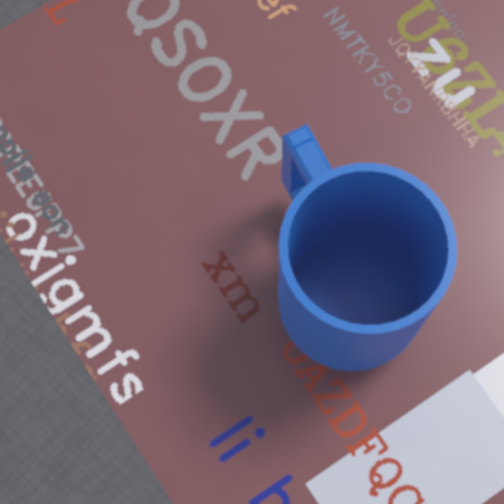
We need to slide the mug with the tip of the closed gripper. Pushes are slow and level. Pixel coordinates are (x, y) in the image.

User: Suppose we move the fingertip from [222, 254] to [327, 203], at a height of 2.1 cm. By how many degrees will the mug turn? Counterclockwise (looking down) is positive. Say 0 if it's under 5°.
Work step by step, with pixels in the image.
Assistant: In the image, it goes mostly right.
The center of mass is at [351, 266]. Projected to the push's height, it's at [348, 276].
The push's line passes above the center of mass.
Pushing right, above the center of mass, turns it clockwise.
Answer: -19
